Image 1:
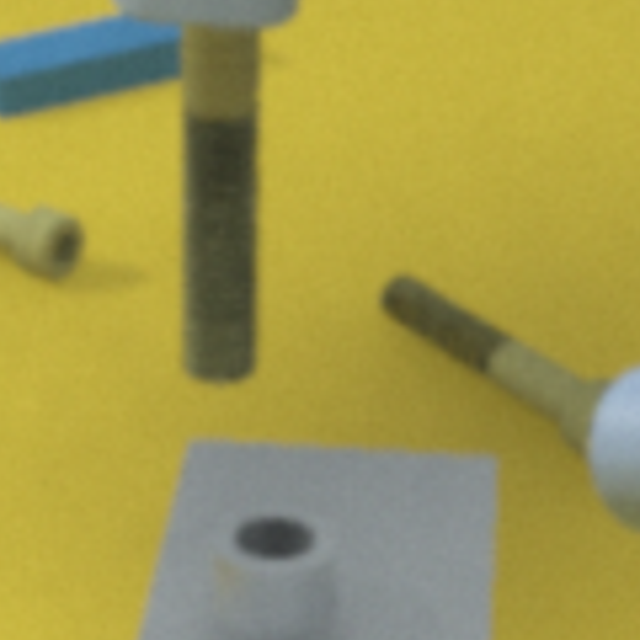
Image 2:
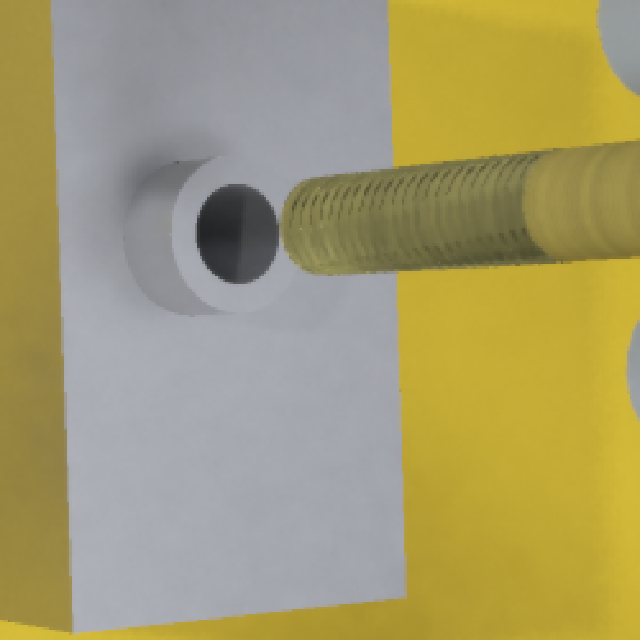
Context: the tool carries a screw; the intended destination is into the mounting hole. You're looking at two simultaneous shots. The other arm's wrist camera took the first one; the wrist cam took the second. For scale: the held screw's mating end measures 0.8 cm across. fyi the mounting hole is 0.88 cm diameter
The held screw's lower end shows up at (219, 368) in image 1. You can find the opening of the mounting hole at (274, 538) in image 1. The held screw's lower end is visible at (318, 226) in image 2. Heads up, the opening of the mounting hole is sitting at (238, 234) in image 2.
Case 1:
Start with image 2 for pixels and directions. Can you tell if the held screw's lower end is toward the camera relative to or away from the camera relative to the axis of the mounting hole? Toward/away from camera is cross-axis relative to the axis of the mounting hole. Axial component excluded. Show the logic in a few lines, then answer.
Image 2: tip at (318, 226), mounting hole at (238, 234)
Image 1: tip at (219, 368), mounting hole at (274, 538)
Let g be the gap along the axis, d the offset away from image 2's camera, and s the offset downward in image 2
s ≈ 0.0 mm
In image 2 it looks 6.4 mm out along the axis: 0.55 g + 0.83 d = 6.4
In image 1 it looks 17.4 mm out along the axis: 0.85 g - 0.01 d - 0.52 s = 17.4
Solving: g = 20.4 mm, d = -5.8 mm
Final answer: toward
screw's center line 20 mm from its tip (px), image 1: (220, 192)
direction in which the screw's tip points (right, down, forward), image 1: [0.03, 0.89, 0.45]
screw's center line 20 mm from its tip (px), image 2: (479, 212)
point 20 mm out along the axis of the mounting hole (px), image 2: (375, 222)
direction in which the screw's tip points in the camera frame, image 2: [-0.51, 0.00, 0.86]
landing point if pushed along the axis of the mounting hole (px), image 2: (181, 238)
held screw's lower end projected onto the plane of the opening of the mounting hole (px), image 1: (219, 536)
